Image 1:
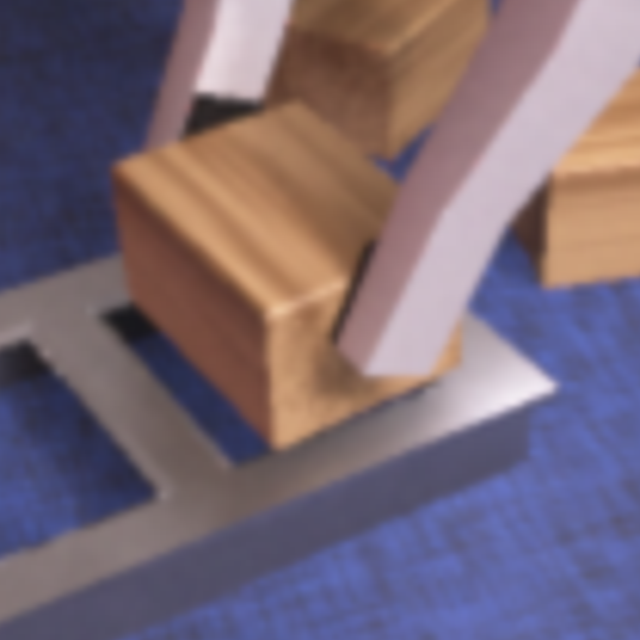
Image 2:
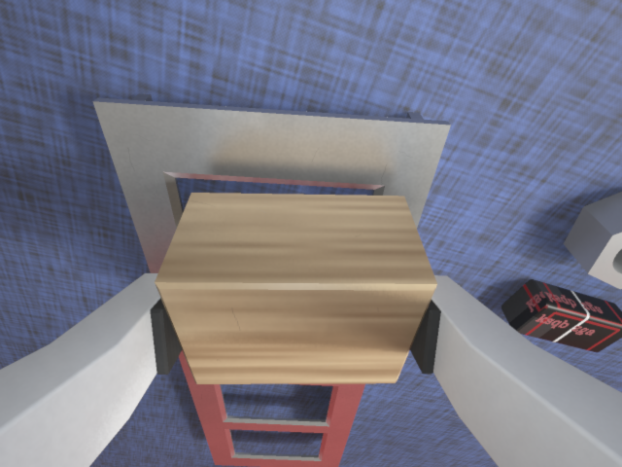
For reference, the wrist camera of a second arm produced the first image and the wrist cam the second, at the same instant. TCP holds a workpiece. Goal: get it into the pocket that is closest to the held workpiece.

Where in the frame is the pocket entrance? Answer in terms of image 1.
(258, 344)
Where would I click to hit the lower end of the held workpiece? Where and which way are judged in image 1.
(292, 333)
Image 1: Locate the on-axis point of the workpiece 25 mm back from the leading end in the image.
(284, 207)
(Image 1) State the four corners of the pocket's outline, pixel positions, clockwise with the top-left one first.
(96, 308), (281, 245), (427, 382), (232, 460)
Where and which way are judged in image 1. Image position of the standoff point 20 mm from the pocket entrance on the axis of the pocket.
(251, 244)
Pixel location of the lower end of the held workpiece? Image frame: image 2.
(298, 249)
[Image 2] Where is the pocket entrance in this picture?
(275, 243)
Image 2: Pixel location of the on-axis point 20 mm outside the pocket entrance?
(267, 302)
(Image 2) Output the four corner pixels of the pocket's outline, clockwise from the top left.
(173, 179), (375, 192), (353, 292), (196, 283)
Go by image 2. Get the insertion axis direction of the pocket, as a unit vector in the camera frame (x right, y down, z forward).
[0.01, -0.64, 0.77]
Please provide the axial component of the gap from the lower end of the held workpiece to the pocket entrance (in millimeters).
5 mm
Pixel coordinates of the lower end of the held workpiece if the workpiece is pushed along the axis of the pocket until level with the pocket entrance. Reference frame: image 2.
(299, 236)
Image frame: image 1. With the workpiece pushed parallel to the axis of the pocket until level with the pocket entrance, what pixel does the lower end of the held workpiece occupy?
(293, 357)
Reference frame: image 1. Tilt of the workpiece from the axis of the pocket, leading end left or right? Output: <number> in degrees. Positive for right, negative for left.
+0.6
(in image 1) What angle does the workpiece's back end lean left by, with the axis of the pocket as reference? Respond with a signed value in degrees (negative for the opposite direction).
+0.6
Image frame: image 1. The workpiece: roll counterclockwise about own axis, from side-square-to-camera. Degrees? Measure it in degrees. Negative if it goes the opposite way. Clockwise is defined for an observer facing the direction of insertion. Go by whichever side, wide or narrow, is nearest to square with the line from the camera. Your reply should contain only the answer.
+29.8
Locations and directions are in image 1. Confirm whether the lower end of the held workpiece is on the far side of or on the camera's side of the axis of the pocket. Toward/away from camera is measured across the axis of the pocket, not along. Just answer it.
camera's side
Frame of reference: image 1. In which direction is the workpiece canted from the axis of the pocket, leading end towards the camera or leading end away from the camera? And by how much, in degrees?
away, 2.6°
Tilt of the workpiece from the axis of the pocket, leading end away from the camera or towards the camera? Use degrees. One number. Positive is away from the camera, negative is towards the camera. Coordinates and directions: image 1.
+2.6
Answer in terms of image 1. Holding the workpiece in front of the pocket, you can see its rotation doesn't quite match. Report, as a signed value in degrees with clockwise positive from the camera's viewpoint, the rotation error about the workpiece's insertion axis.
-1.7 degrees
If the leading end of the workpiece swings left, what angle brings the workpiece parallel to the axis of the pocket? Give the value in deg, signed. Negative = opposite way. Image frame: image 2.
-2.1
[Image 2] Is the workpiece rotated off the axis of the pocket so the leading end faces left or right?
left
